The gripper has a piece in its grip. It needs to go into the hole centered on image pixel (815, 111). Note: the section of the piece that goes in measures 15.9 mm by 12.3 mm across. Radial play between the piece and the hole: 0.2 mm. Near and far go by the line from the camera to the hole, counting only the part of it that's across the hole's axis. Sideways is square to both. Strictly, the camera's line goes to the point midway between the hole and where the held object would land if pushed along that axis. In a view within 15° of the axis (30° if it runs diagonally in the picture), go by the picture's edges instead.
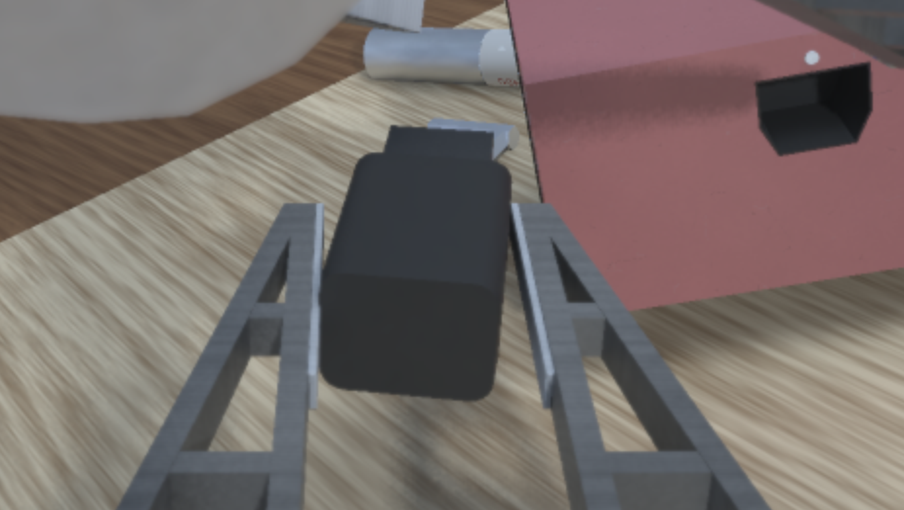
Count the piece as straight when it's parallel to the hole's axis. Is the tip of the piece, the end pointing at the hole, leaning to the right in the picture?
Yes

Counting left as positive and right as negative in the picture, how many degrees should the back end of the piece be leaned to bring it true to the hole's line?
-6°

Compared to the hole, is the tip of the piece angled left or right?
Right.

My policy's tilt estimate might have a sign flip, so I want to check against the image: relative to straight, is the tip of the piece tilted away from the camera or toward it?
The tip is tilted away from the camera.

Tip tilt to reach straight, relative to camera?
3° toward the camera.

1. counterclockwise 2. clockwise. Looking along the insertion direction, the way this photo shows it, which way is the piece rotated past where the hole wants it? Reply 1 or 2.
2

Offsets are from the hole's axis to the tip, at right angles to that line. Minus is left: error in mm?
-56.1 mm
